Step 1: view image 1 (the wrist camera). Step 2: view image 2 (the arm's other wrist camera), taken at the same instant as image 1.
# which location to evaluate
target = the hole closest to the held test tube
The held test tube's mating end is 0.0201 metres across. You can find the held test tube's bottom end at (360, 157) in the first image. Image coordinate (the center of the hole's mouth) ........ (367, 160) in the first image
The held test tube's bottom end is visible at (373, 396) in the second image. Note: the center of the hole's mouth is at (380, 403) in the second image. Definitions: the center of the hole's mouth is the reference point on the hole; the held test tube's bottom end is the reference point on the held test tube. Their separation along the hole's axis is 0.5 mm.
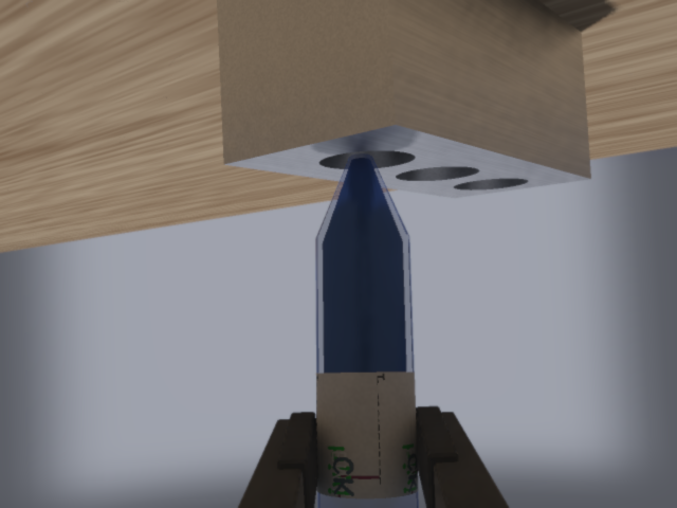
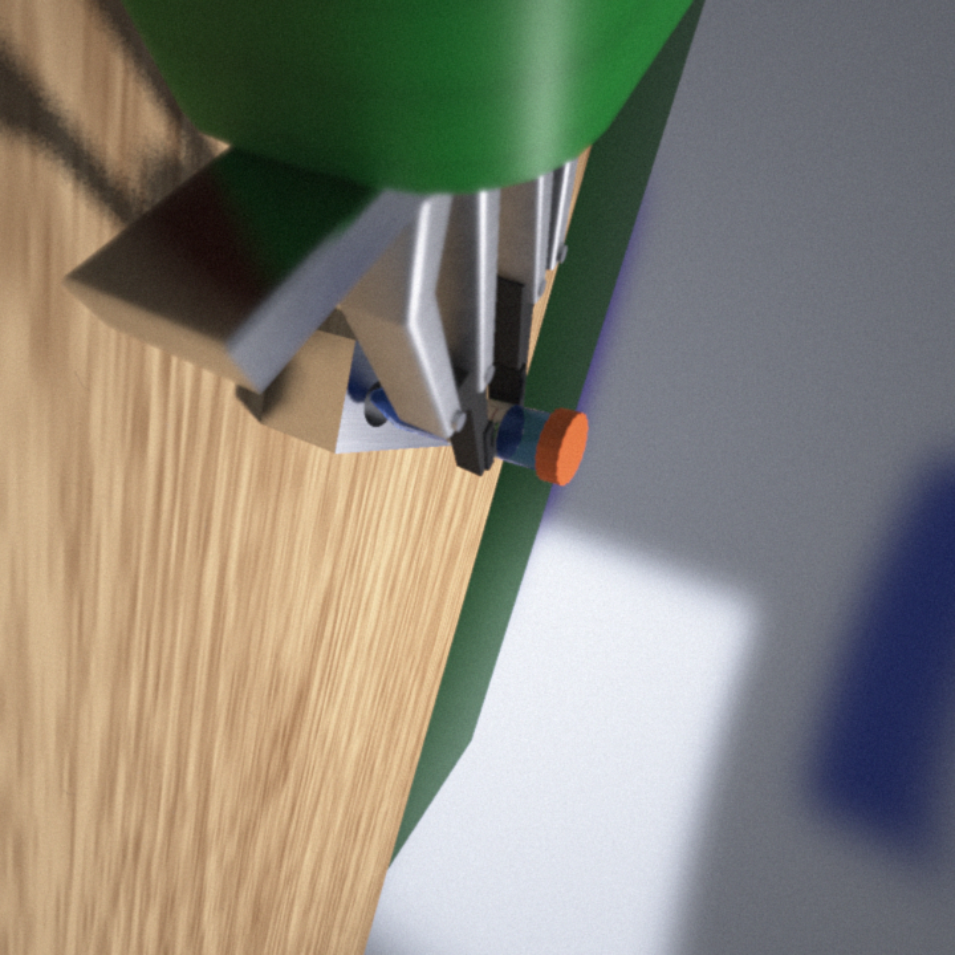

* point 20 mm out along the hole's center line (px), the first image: (371, 248)
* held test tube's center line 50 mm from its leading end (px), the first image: (365, 392)
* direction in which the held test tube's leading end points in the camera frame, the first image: [-0.01, -0.98, 0.17]
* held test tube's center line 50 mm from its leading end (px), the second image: (467, 421)
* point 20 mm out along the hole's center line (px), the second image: (417, 415)
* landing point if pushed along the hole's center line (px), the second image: (372, 396)
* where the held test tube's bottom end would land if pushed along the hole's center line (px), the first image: (360, 155)

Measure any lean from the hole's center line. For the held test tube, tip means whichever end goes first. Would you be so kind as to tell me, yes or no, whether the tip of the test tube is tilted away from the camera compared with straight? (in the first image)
Yes

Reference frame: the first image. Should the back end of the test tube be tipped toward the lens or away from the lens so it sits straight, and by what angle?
Away from the lens, 7°

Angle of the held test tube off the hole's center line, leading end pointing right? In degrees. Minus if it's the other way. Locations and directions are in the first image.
2

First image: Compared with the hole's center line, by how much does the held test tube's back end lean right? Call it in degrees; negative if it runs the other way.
-2

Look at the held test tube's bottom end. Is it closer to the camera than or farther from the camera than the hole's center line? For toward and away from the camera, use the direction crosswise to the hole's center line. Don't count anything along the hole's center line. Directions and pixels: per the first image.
closer

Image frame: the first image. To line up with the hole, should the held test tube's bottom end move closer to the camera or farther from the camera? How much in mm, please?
farther, 6.9 mm

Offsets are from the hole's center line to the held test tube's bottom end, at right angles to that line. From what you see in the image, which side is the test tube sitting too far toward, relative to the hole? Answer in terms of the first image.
The left

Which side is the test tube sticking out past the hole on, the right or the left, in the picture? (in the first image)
left
